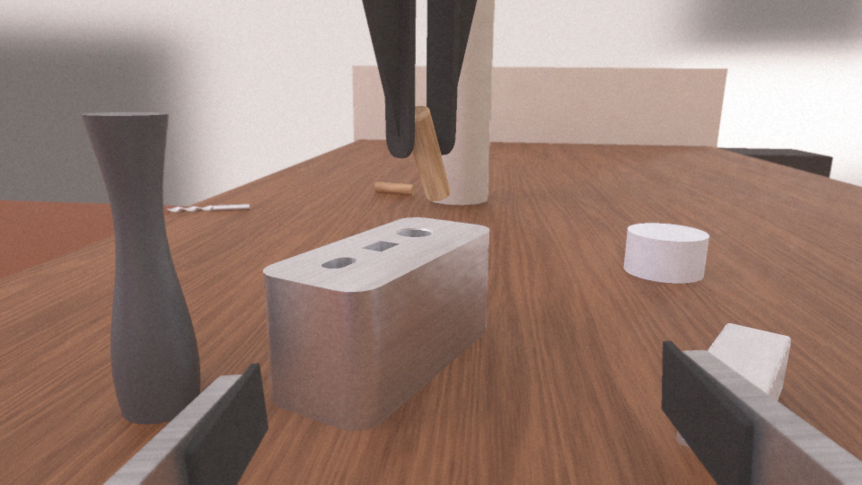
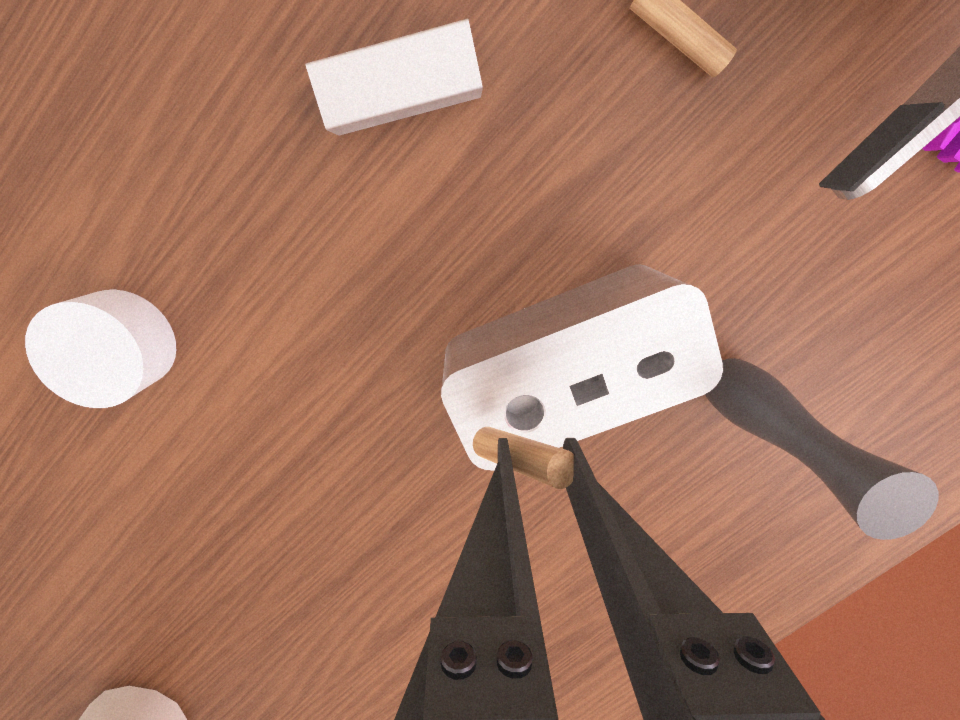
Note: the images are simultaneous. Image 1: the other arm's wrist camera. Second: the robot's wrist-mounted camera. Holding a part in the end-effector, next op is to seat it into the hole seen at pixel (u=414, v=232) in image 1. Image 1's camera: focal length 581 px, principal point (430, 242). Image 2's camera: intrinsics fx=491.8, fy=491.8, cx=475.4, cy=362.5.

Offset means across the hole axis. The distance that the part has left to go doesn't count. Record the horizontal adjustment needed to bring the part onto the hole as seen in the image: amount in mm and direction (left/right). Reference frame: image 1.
9.2 mm left

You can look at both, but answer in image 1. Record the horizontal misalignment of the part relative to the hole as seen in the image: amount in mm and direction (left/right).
9.2 mm right

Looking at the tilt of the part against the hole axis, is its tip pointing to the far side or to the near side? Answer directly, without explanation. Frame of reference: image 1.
far side

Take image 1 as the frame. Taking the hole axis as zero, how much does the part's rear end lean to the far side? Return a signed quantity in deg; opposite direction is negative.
-30.5

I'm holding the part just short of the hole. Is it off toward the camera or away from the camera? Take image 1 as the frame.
It's off away from the camera.

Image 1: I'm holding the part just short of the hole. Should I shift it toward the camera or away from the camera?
I should shift it toward the camera.
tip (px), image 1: (438, 192)
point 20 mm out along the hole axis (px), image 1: (414, 181)
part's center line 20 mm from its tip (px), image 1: (427, 153)
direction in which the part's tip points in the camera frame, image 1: [0.22, 0.68, 0.69]
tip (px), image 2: (486, 442)
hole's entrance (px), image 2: (525, 414)
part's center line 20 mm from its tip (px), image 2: (522, 455)
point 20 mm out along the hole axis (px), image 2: (532, 442)
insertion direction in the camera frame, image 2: [-0.03, -0.34, 0.94]
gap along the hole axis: 13.7 mm
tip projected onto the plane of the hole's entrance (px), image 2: (484, 423)
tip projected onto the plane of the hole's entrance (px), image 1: (437, 225)

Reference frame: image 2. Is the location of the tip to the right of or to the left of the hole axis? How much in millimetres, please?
14.7 mm left

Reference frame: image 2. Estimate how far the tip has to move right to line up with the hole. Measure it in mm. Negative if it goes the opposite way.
+14.7

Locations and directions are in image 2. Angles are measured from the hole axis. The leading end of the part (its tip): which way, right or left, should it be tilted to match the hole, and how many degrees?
Right, 31.6°

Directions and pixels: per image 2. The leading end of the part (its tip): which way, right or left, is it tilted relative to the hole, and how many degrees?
Left, 31.6°
